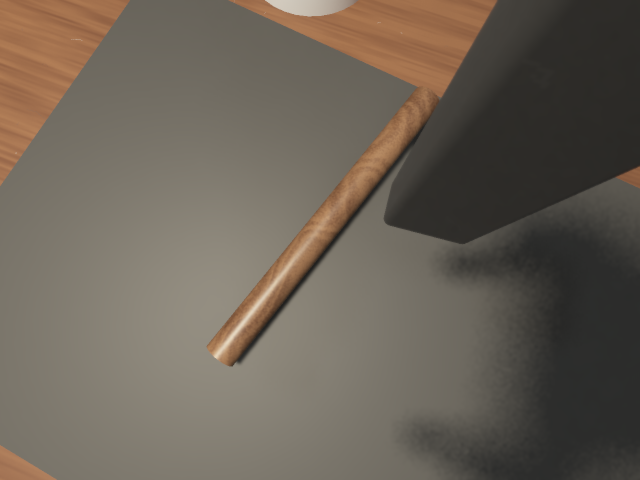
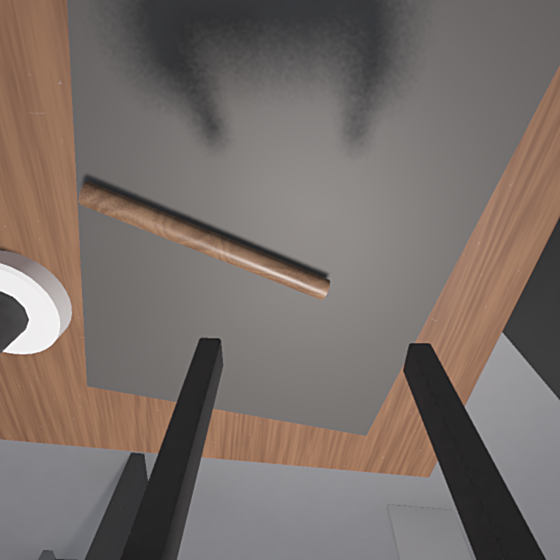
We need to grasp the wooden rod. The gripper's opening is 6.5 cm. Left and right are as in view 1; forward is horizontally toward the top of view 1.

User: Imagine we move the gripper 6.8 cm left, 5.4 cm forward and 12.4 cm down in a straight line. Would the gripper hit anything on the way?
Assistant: No.
